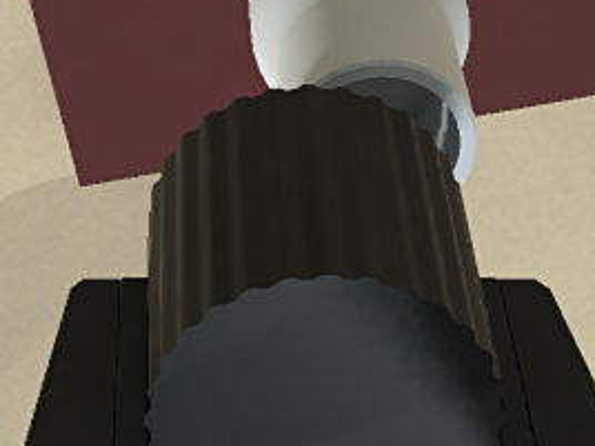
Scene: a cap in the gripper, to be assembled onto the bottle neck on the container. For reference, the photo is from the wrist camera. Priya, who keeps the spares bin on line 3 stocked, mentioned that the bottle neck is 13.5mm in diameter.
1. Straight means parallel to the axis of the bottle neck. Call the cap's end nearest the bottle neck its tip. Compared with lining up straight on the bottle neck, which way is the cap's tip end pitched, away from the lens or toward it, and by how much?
Toward the lens, 2.2°

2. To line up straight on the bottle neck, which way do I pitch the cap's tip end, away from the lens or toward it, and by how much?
Away from the lens, 2.2°

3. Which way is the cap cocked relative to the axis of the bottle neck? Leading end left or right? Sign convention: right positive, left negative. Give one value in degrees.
0.3

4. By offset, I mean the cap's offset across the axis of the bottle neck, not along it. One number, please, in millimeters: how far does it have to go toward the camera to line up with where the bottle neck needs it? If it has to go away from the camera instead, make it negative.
-1 mm

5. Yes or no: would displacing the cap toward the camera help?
No

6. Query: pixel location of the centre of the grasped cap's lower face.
(305, 215)

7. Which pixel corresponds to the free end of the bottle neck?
(380, 145)

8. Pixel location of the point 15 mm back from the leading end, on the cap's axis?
(321, 385)

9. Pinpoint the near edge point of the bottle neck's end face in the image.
(369, 62)

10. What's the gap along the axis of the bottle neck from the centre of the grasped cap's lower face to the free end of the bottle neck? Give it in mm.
9 mm

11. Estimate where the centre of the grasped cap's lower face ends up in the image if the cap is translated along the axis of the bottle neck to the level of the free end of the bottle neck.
(297, 138)

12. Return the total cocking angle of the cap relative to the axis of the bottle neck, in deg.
2.2°
